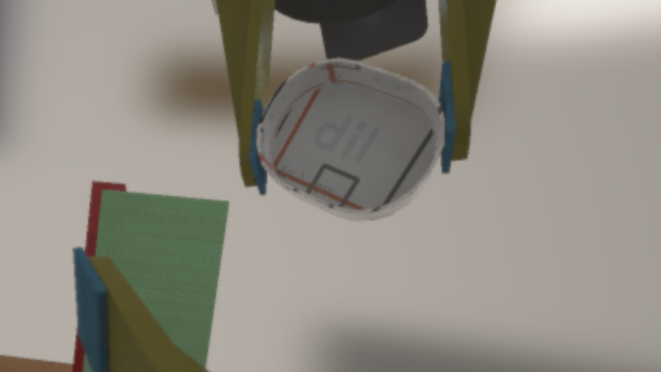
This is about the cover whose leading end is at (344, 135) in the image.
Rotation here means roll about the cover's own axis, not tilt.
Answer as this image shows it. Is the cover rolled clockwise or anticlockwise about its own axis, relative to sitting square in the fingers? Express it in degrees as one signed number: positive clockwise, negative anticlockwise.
32
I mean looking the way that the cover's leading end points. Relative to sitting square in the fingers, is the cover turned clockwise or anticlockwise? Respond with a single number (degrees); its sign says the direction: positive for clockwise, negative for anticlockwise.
-32
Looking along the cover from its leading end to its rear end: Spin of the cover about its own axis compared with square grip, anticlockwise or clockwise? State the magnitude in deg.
Clockwise, 32°
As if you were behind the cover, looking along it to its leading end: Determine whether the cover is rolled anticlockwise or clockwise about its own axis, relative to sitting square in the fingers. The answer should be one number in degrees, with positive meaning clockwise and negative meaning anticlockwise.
-32
